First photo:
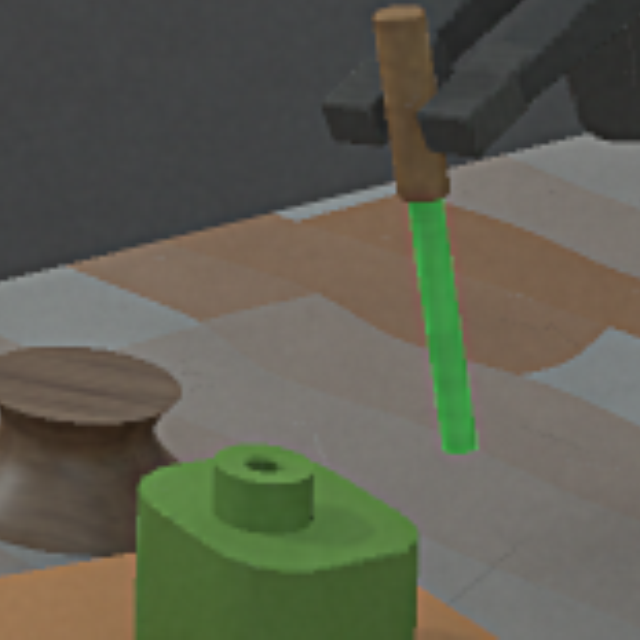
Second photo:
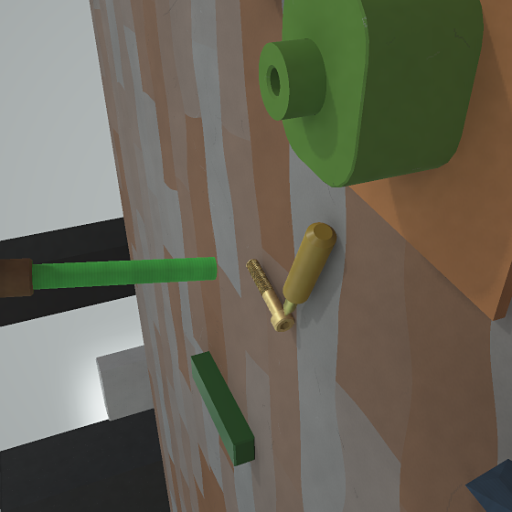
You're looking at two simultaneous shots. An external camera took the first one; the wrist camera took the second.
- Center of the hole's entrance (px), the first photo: (264, 463)
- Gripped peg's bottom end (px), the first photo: (460, 447)
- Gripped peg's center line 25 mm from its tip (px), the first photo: (437, 290)
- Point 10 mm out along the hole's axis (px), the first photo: (266, 405)
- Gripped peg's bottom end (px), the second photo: (214, 268)
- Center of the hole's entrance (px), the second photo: (273, 82)
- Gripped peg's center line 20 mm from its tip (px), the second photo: (127, 272)
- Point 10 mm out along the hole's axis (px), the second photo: (229, 88)
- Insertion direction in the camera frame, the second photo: [0.92, -0.20, 0.32]
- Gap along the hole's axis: 17 mm
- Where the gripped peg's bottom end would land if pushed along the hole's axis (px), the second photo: (280, 253)
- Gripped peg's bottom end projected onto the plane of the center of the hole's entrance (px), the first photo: (455, 552)
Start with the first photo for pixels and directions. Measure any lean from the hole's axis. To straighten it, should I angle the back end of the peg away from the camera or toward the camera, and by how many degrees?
Toward the camera, 1.6 degrees
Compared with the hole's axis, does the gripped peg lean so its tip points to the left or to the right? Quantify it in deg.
10.0° right
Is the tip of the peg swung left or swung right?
It's swung right.
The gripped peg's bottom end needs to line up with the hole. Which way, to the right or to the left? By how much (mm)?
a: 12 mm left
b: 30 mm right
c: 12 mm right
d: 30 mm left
d
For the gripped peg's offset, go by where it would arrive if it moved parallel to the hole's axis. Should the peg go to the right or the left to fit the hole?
It should go to the left.
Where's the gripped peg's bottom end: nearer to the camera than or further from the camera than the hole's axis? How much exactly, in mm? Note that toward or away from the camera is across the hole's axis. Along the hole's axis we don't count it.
27 mm nearer
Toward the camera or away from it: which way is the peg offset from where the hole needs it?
Toward
